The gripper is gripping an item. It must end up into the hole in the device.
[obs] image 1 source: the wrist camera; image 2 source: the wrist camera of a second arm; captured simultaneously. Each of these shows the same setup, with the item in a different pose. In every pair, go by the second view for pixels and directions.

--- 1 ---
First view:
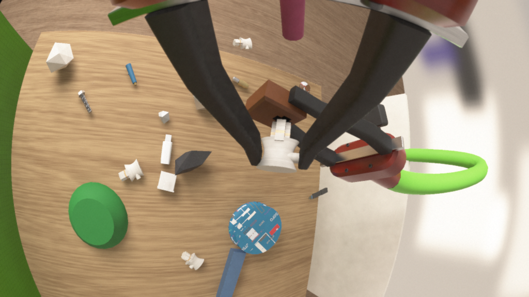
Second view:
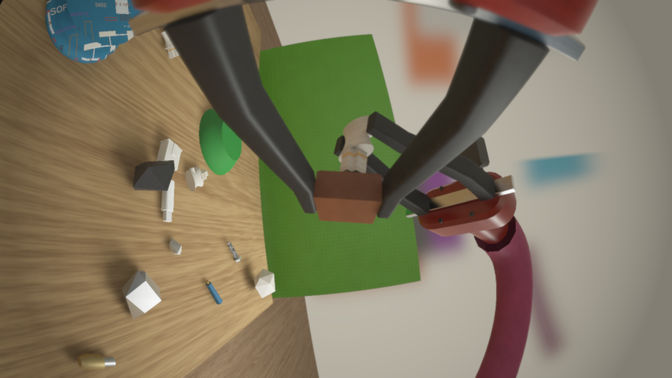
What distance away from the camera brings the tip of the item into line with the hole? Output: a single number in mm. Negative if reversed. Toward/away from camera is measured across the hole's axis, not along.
0

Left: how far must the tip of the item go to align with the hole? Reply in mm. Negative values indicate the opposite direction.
0

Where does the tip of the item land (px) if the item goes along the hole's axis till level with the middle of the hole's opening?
[352, 180]

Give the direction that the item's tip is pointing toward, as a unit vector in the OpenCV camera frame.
[-0.14, 0.90, -0.41]

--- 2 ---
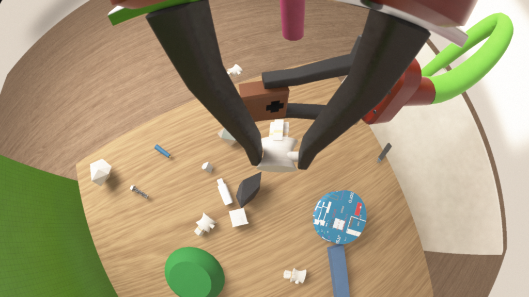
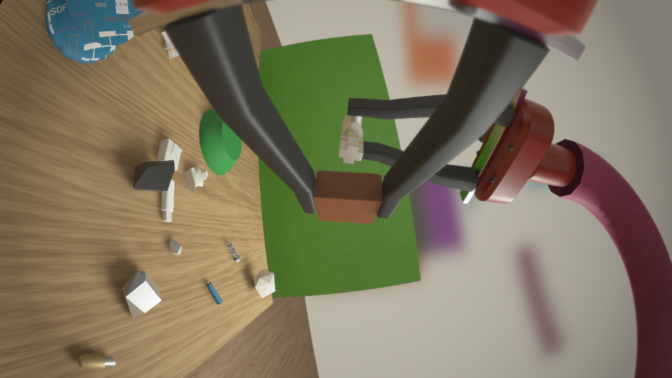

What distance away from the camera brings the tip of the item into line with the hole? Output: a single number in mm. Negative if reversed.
0

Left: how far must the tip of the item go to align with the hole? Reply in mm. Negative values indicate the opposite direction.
-2

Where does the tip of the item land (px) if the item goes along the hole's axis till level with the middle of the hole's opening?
[349, 179]

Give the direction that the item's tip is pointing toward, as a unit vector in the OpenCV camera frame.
[-0.06, 0.73, -0.68]

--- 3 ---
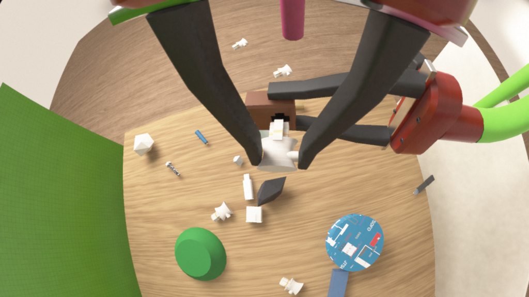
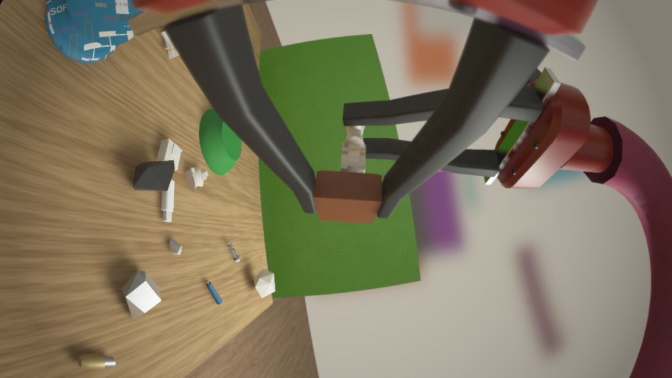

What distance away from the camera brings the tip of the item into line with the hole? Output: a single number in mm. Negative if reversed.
0

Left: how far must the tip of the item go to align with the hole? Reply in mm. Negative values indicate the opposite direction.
0

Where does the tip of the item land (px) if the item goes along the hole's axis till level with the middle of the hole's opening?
[352, 180]

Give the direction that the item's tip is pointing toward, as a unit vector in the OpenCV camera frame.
[-0.07, 0.91, -0.41]

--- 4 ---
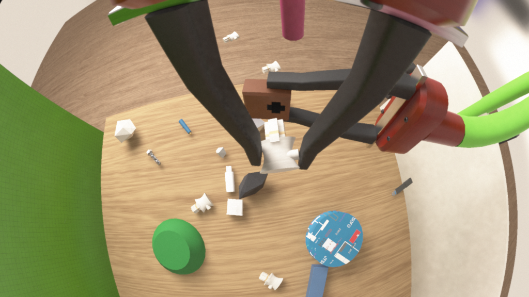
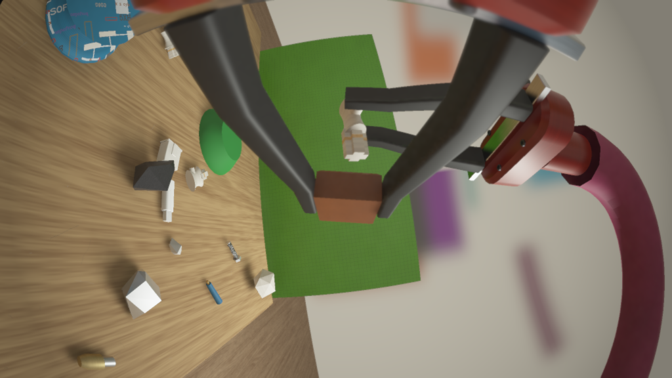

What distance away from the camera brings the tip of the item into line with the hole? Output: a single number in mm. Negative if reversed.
0

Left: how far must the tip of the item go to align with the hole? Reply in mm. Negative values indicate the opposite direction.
2

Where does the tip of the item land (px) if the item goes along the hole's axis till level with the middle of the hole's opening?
[355, 180]

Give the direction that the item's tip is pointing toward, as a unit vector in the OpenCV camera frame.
[0.09, 0.97, -0.24]
